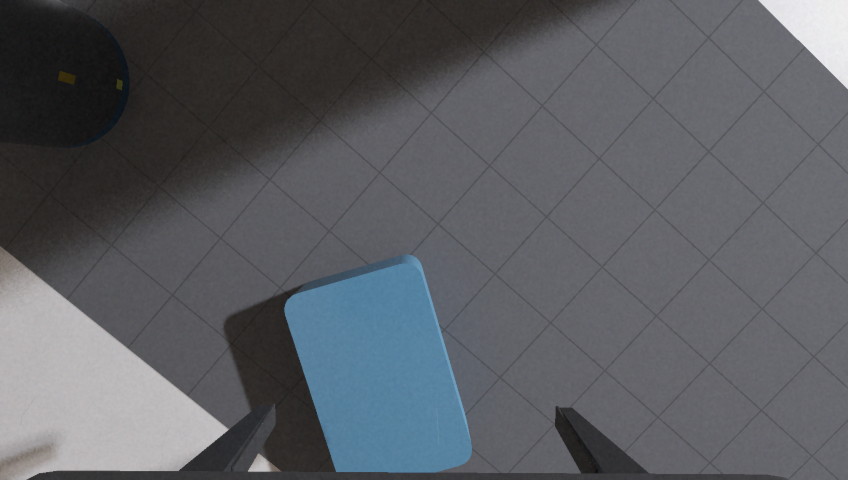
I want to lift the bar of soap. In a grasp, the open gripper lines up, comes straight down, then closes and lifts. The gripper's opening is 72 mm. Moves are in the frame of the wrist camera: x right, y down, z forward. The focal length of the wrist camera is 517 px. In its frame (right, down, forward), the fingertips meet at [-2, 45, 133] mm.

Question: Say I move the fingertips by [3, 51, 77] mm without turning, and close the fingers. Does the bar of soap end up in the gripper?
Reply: No

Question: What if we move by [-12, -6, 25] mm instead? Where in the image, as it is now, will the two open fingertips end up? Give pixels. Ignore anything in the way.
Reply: [259, 365] and [495, 367]

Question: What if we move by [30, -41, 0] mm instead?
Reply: [393, 255] and [671, 258]

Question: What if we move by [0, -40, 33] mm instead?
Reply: [304, 253] and [529, 256]
